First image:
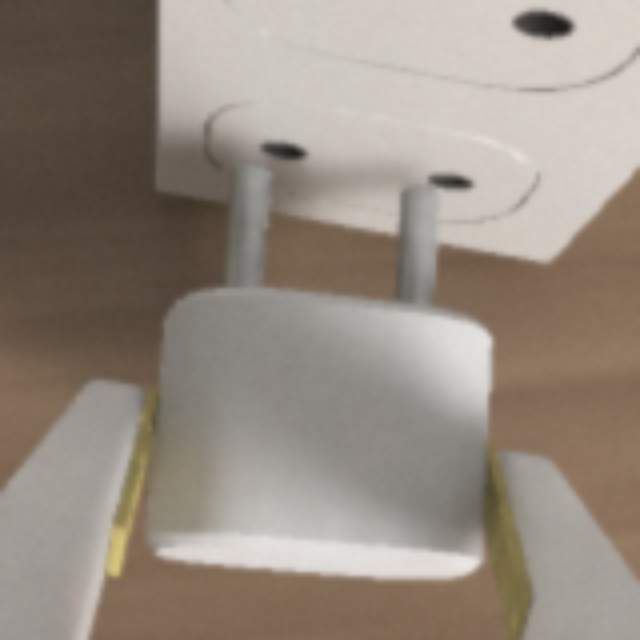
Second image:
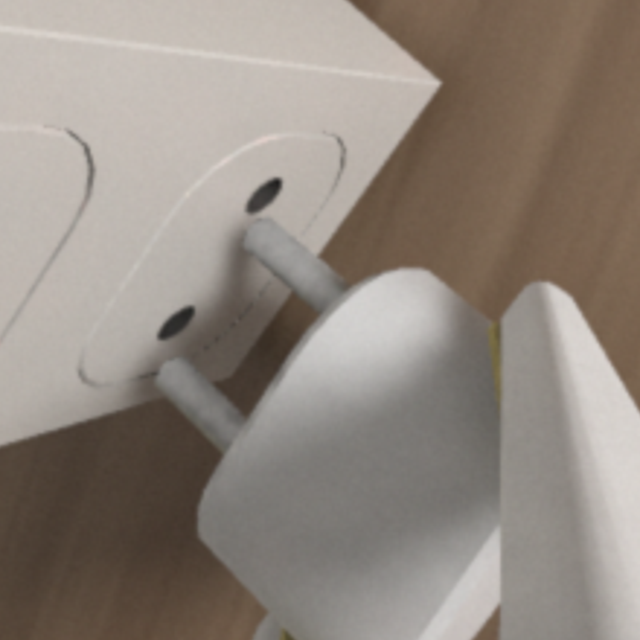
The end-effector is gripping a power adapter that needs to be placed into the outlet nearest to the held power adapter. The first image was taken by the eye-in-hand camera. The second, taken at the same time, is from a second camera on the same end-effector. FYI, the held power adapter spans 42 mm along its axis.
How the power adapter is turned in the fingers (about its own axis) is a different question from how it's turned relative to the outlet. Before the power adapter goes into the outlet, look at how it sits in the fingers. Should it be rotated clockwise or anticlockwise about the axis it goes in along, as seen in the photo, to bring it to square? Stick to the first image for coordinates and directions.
It should be rotated anticlockwise.

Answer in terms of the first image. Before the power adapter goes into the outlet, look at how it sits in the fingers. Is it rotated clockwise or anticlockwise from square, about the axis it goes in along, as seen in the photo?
It's rotated clockwise from square.

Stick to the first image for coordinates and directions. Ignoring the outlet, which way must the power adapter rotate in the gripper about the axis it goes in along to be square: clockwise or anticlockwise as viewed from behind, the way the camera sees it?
anticlockwise

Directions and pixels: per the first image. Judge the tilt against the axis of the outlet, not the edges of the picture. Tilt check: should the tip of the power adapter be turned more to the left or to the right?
right

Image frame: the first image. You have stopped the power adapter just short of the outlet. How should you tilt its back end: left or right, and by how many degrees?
Left, 5°

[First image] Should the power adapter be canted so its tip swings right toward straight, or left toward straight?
Right

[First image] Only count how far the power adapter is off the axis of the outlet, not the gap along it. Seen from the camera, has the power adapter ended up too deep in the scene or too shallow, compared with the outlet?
Too shallow

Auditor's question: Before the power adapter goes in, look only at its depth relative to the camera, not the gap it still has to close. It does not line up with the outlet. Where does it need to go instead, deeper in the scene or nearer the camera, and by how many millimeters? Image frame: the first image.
Deeper in the scene, 1.8 mm

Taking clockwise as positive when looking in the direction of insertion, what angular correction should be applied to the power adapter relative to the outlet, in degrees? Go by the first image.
-5°

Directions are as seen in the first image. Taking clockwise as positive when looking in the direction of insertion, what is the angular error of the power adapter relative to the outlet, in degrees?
5°

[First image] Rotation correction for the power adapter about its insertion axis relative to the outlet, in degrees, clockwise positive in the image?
-5

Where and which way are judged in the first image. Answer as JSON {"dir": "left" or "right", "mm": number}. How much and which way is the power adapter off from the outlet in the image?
{"dir": "left", "mm": 3.2}

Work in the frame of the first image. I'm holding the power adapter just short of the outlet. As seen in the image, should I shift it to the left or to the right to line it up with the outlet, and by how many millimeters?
To the right, 3.2 mm

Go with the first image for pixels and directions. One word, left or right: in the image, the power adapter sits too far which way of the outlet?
left
